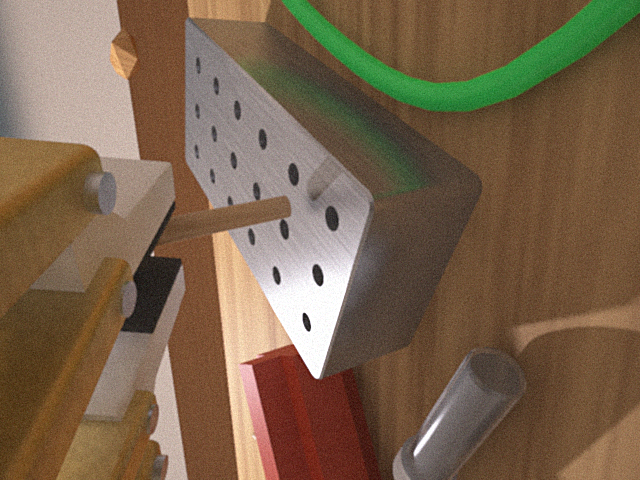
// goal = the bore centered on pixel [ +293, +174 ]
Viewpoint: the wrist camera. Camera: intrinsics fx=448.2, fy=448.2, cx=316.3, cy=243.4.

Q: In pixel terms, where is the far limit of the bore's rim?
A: (288, 175)
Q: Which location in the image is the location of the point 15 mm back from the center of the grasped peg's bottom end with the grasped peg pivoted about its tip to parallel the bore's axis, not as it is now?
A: (223, 216)
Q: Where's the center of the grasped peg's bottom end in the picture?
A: (286, 206)
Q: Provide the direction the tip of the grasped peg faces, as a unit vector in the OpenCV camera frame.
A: [0.87, -0.22, 0.44]
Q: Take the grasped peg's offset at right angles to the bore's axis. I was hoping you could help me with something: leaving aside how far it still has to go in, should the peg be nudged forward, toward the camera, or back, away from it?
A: back
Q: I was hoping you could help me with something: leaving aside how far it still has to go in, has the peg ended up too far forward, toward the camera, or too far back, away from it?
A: forward
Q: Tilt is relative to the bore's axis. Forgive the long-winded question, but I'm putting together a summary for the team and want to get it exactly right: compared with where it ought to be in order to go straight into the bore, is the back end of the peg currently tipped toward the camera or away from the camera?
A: Away
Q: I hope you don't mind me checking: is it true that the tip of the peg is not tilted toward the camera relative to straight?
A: No
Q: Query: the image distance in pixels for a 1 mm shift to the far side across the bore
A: 2.0
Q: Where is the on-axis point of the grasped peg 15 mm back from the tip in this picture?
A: (222, 219)
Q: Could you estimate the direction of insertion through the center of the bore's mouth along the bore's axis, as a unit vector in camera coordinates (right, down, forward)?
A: [0.86, -0.18, 0.48]
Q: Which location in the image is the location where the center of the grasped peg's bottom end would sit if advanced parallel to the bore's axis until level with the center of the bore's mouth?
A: (299, 204)
